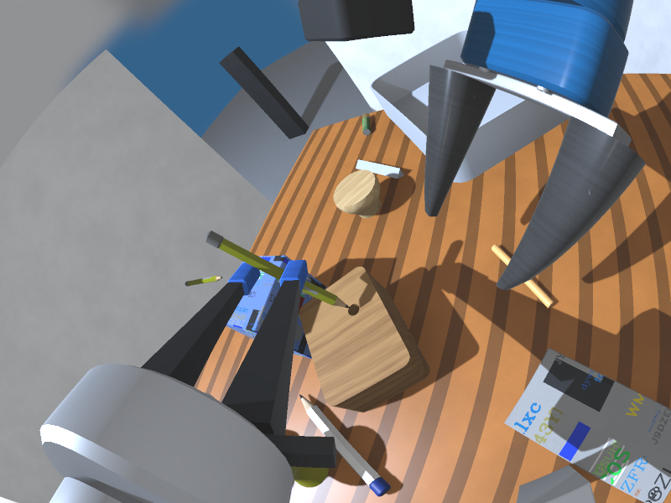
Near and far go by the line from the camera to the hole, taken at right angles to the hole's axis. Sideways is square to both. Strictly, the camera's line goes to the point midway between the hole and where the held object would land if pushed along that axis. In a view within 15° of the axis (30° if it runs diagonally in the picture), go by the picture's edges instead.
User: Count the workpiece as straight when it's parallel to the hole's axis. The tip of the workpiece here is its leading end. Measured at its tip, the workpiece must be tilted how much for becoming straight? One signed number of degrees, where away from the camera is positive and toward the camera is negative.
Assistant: +29°
